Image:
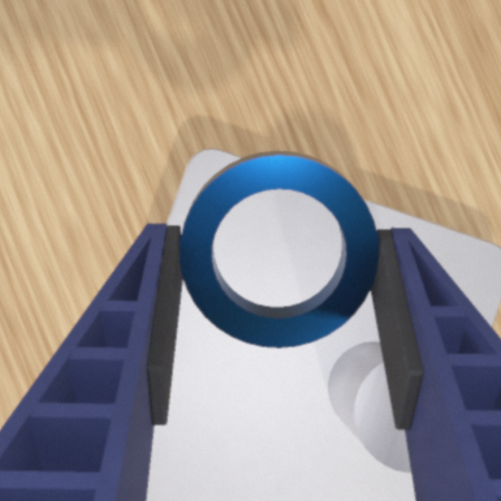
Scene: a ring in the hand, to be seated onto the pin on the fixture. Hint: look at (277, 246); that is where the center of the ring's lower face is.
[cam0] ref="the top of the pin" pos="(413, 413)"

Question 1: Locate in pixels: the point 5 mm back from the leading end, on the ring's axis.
(278, 254)
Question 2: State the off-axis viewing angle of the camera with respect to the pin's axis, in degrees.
15
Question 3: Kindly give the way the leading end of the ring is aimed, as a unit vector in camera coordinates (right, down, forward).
[0.01, -0.27, 0.96]
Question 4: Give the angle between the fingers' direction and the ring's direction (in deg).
23
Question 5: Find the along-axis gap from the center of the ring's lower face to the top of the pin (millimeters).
5.2
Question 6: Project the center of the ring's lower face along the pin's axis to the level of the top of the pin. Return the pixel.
(276, 248)
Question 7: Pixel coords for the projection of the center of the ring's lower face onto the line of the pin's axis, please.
(420, 418)
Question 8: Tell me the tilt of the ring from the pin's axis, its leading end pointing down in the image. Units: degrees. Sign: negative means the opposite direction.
-19
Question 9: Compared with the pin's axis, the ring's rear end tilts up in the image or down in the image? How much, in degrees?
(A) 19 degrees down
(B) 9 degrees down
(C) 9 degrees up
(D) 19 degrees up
A
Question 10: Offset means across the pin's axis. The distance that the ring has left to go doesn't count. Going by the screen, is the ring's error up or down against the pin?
The error is up on the screen.
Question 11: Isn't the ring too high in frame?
Yes
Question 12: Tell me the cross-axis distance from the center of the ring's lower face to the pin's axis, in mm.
37.4
